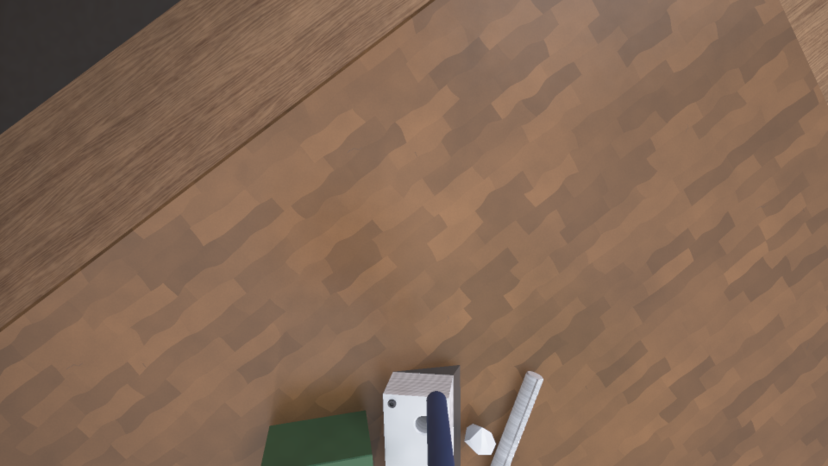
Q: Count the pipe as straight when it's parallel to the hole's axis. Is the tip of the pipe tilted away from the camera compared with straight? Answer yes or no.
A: yes

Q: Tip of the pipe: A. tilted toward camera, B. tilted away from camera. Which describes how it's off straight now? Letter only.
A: B

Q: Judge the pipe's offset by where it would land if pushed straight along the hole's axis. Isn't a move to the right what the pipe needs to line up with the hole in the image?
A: No

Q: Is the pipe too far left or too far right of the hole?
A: right

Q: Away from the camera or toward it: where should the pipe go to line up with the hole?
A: Away from it

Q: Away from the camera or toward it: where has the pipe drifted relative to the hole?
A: Toward it

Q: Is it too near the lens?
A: Yes

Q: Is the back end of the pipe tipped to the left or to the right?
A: right
